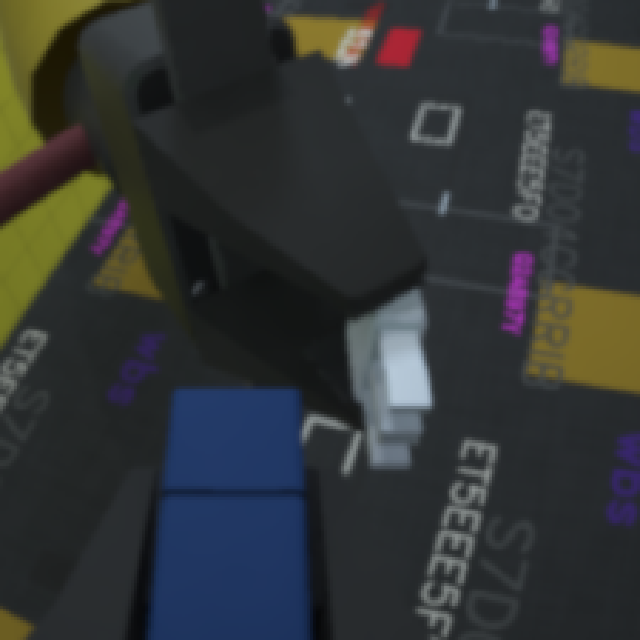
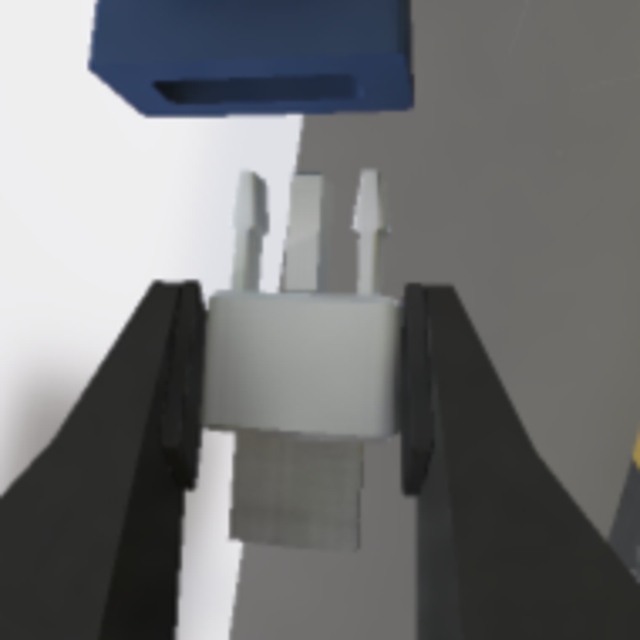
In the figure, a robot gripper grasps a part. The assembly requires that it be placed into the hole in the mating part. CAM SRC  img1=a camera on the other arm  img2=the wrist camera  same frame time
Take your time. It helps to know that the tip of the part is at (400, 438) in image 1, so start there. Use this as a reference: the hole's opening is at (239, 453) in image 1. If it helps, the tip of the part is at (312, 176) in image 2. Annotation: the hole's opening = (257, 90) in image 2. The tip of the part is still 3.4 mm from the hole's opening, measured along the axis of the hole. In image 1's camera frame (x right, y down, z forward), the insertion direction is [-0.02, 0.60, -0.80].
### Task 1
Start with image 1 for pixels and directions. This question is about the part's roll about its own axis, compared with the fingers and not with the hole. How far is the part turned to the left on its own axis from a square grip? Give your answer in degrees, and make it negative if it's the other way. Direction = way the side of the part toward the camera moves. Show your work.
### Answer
Across its tip, its midline runs from (379, 438) to (420, 438)
Square in the fingers, that would run from (379, 441) to (420, 436)
So it's rolled about 12° to the right
Answer: -12
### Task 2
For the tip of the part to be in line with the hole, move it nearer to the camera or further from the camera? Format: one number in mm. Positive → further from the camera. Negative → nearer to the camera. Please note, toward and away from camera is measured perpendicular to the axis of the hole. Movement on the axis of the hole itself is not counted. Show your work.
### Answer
Image 1: tip at (400, 438), hole at (239, 453)
Image 2: tip at (312, 176), hole at (257, 90)
Let g be the gap along the axis, d the offset away from image 1's camera, and s the offset to the right in image 1
s ≈ 26.4 mm
In image 1 it looks 2.5 mm out along the axis: 0.82 g - 0.57 d + 0.08 s = 2.5
In image 2 it looks 7.8 mm across the axis (right is positive): 0.99 d + 0.14 s = 7.8
Solving: g = 3.4 mm, d = 4.1 mm
Answer: -4.1
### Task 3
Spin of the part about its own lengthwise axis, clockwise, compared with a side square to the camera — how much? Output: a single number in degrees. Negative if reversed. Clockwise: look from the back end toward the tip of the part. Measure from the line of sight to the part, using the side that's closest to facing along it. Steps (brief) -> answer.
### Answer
Across its tip, its midline runs from (379, 438) to (420, 438)
Square to the camera, that would run from (379, 442) to (420, 435)
So it's rolled about 16° anticlockwise
Answer: -16
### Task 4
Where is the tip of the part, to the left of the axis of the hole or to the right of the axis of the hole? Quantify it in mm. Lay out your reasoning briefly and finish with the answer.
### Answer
Tip at (400, 438), hole at (239, 453)
Gap along the axis ≈ 3.4 mm
Pushed straight in, it lands at (402, 455)
Its miss has a component of 163.7 px to the right
Scale that way ≈ 6.2 px/mm
Offset = 163.7 / 6.2 = 26.4 mm
Answer: Right, 26.4 mm
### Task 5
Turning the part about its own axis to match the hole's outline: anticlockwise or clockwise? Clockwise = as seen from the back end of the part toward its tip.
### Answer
Clockwise
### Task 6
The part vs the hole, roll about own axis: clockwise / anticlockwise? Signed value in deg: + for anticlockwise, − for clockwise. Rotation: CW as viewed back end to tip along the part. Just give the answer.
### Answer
+3
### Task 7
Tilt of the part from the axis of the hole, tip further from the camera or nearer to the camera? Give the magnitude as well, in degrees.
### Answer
Further, 2°
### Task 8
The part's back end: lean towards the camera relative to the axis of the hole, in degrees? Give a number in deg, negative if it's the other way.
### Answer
+2
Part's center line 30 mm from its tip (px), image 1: (380, 310)
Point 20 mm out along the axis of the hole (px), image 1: (241, 362)
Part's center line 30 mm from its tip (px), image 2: (300, 400)
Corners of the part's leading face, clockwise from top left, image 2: (238, 170), (377, 170), (385, 181), (253, 181)
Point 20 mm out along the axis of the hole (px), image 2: (250, 277)
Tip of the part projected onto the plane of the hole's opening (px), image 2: (312, 152)
